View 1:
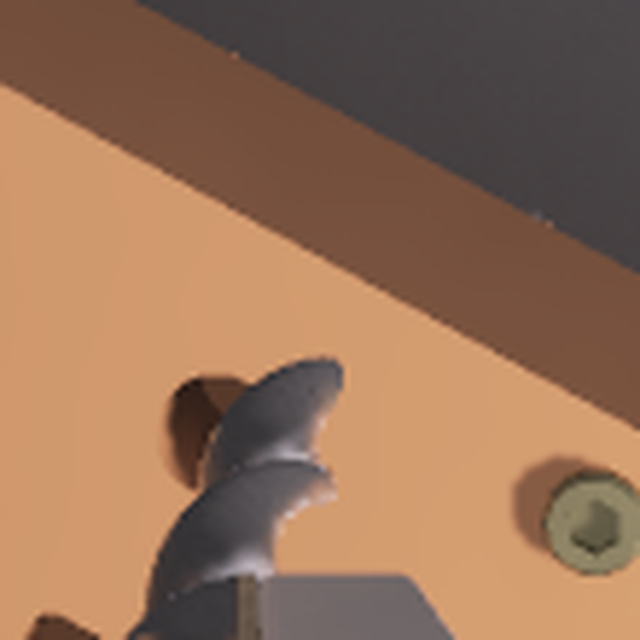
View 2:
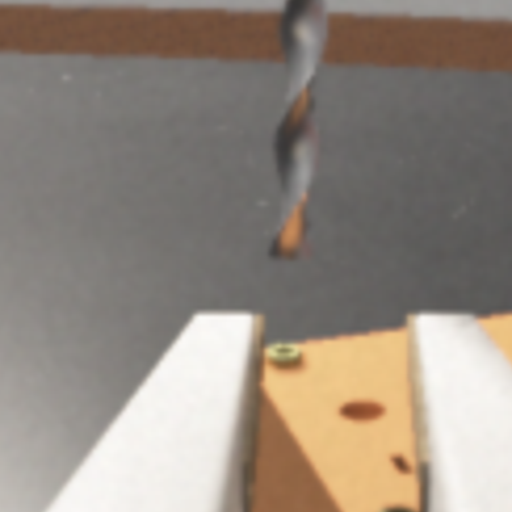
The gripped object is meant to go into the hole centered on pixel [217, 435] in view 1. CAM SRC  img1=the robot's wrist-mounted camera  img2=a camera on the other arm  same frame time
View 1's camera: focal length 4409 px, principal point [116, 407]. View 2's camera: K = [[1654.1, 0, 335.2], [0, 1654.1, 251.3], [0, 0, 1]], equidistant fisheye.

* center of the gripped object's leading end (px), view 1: [296, 408]
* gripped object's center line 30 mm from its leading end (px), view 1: [215, 608]
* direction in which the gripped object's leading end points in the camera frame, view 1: [0.16, -0.29, 0.94]
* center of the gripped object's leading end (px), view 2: [291, 256]
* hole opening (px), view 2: [362, 410]
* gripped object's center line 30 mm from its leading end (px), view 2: [302, 47]
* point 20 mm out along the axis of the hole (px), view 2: [361, 284]
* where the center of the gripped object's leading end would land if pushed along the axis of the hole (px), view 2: [295, 410]
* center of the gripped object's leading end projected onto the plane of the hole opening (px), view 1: [346, 319]
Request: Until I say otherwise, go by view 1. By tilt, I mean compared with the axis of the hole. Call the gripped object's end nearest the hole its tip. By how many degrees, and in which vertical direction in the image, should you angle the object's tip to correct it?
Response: 5° down
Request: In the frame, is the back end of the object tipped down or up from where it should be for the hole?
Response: down
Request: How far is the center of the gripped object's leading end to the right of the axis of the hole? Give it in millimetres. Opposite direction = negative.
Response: 7.1
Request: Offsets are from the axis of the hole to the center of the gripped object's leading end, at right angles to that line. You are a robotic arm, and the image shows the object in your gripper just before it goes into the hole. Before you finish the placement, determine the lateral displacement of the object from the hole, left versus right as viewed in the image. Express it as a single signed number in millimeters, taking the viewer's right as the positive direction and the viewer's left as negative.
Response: +7.1 mm
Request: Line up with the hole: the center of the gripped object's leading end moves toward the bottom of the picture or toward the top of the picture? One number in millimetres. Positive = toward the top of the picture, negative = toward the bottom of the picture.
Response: -6.8
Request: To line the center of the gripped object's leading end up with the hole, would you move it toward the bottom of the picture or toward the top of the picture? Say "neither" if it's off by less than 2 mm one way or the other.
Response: down
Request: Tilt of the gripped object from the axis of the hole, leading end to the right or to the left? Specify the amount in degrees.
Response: 0 deg
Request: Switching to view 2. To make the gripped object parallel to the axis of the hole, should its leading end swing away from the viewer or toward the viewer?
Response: away
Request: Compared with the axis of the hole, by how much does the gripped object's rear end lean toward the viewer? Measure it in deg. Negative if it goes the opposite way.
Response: -3
